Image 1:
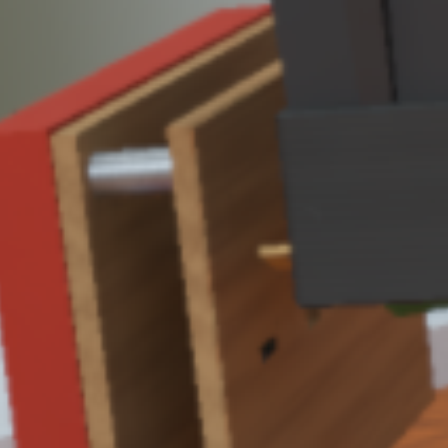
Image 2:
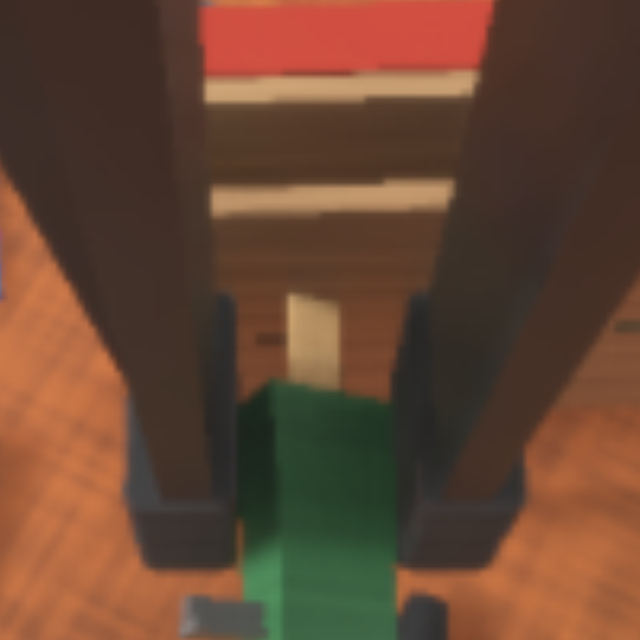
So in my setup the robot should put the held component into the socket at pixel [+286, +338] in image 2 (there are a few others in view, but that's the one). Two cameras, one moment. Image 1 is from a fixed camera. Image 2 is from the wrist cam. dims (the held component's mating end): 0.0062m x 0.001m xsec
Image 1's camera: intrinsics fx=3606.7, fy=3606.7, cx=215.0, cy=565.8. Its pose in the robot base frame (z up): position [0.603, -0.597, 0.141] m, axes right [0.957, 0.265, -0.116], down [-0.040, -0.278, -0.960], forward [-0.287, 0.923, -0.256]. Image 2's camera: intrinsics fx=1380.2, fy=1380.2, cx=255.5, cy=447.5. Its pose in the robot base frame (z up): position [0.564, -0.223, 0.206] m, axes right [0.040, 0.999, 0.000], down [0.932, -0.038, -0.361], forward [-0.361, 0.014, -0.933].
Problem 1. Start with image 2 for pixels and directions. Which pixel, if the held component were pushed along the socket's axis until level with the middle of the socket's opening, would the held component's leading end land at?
(313, 299)
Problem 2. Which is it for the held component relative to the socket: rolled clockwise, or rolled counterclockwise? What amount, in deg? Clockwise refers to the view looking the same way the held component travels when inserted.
Unclear from this view: somewhere between 48° clockwise and 19° clockwise. A closer look or another angle would help.
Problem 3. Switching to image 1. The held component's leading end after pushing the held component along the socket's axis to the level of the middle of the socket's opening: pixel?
(265, 258)
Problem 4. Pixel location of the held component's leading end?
(267, 257)
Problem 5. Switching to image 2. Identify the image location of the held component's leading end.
(313, 301)
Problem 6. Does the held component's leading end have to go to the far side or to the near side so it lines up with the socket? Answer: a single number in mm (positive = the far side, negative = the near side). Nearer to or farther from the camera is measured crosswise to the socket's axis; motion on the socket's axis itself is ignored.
10
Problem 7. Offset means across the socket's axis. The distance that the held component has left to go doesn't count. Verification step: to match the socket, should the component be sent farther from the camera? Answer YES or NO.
YES
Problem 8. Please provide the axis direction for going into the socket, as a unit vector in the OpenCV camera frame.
[-0.04, -0.93, 0.36]
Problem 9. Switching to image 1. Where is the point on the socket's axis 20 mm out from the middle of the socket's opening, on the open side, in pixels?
(443, 337)
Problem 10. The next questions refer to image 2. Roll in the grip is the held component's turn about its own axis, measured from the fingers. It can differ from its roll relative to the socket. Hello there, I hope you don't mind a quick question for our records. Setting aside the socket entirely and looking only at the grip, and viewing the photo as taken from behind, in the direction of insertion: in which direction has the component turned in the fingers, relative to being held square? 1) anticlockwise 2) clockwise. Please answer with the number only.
2
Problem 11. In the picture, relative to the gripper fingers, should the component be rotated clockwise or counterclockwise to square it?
It should be rotated counterclockwise.
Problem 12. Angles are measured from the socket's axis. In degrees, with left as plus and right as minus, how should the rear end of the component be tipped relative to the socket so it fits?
-2°
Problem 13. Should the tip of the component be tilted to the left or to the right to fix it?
The tip should be tilted to the left.
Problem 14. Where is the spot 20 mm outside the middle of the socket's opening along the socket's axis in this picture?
(295, 500)
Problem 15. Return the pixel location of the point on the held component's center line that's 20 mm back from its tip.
(316, 472)
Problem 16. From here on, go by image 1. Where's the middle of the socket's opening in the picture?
(269, 348)
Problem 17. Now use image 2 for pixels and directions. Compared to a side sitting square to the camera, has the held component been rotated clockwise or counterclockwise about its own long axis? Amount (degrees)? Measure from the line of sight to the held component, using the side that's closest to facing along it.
Unclear from this view: probably between 60° clockwise and 7° clockwise. A closer look or another angle would help.
